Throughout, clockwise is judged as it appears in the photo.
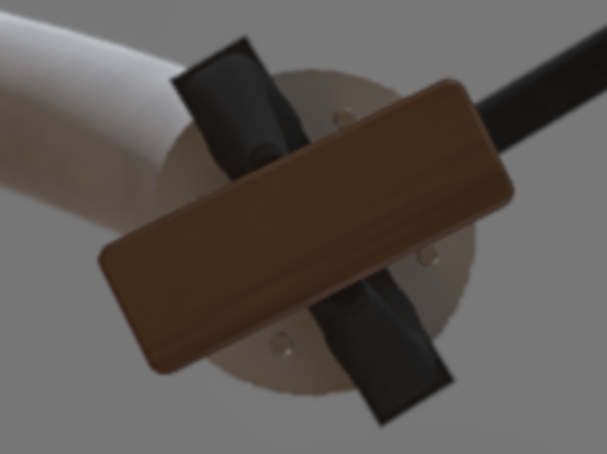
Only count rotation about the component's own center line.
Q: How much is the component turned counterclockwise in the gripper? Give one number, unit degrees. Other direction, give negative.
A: -5
